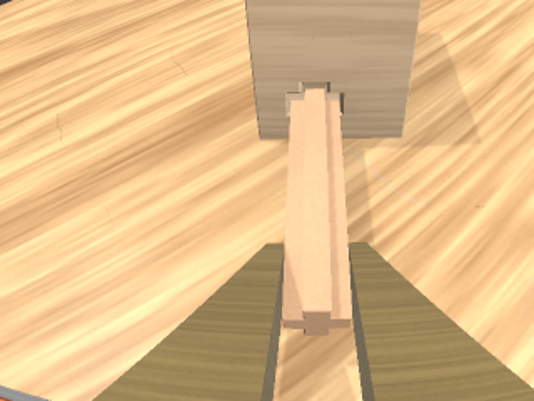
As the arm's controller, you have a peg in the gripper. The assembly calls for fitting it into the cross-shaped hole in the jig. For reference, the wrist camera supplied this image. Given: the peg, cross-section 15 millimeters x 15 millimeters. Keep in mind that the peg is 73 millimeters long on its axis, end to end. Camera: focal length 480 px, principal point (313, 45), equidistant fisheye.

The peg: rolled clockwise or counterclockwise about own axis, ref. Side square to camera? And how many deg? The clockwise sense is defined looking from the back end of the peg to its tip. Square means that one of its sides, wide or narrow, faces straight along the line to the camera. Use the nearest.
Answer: clockwise, 0.1 degrees

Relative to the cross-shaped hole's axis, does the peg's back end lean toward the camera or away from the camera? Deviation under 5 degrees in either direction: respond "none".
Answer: none

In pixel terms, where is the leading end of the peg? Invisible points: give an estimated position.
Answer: (314, 106)

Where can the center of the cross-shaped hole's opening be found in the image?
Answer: (314, 104)

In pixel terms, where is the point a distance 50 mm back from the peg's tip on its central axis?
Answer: (316, 240)

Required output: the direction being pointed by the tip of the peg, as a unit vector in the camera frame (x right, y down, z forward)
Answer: [-0.01, -0.56, 0.83]

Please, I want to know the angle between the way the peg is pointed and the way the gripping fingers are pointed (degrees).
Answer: 32.8 degrees

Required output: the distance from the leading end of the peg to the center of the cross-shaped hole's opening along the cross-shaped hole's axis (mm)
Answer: 1.9 mm

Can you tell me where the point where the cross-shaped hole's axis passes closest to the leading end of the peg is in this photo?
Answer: (314, 108)

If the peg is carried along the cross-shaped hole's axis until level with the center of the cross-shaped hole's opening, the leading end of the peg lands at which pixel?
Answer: (314, 102)

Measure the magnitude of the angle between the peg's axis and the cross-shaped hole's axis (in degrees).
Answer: 0.1 degrees
